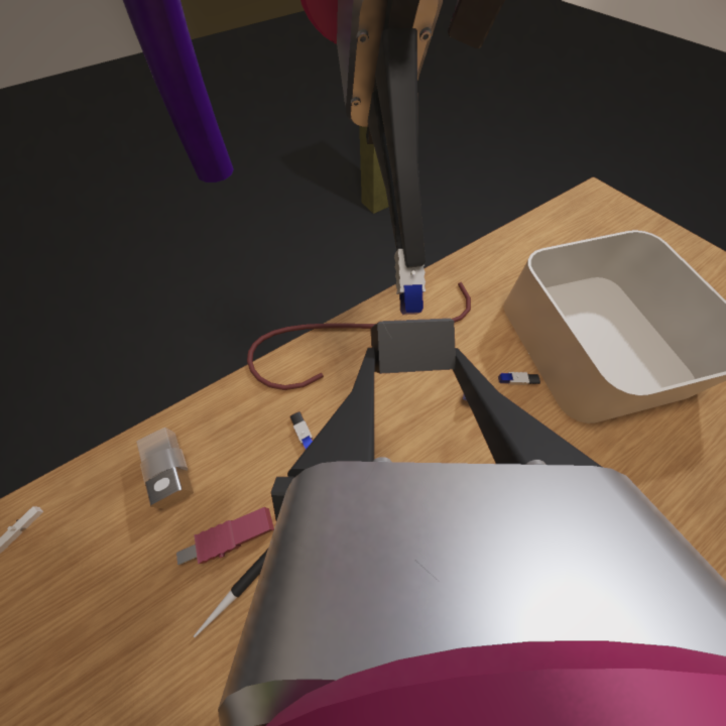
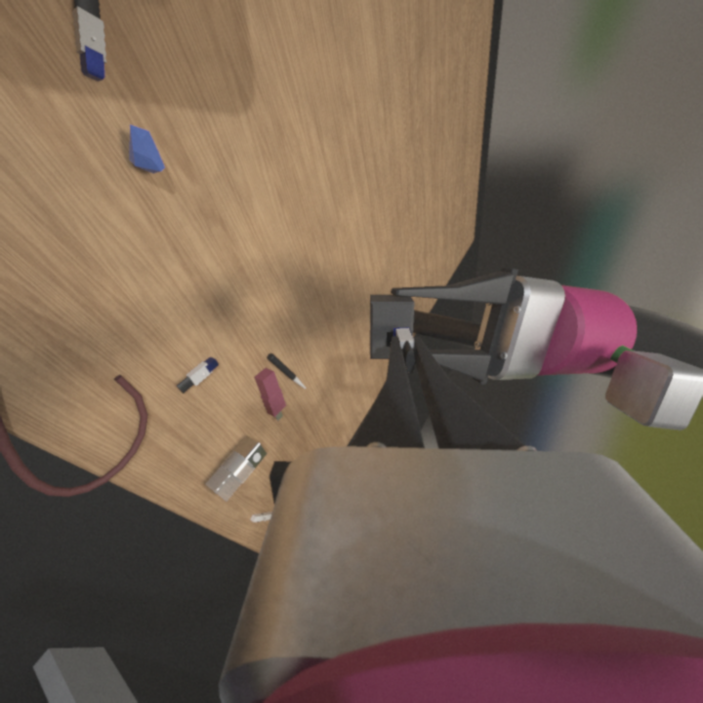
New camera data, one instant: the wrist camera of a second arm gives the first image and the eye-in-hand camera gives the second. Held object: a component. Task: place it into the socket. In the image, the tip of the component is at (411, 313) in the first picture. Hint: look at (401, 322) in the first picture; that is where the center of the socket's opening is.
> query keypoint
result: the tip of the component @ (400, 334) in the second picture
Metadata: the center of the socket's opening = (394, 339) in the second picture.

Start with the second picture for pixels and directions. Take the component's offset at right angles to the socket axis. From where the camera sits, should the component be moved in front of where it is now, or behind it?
behind

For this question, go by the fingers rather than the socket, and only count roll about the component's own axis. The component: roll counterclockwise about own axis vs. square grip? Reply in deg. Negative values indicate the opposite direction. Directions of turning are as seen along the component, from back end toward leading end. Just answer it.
3

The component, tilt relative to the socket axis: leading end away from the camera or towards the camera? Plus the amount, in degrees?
0 degrees
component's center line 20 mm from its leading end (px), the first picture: (409, 271)
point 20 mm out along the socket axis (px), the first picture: (399, 280)
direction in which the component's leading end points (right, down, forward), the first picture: [0.05, 1.00, 0.03]
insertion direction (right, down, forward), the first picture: [0.05, 1.00, 0.03]
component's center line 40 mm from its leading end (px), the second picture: (409, 360)
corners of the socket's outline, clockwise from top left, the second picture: (386, 331), (402, 331), (401, 346), (386, 346)
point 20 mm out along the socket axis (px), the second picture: (397, 351)
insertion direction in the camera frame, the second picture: [0.05, -0.35, 0.93]
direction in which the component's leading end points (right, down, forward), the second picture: [0.05, -0.35, 0.93]
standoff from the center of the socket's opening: 3.4 mm
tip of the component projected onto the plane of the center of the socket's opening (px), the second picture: (400, 332)
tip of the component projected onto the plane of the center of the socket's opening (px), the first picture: (412, 320)
